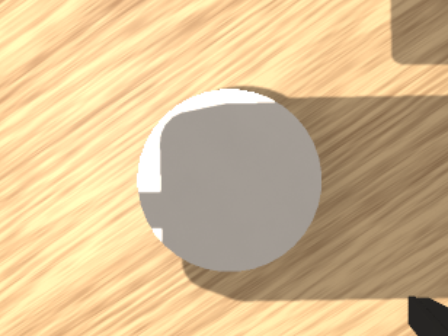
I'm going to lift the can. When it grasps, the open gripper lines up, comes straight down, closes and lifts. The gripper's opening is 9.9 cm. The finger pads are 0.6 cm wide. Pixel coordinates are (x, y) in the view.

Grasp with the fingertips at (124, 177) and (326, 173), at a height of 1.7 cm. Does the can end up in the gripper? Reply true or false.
true
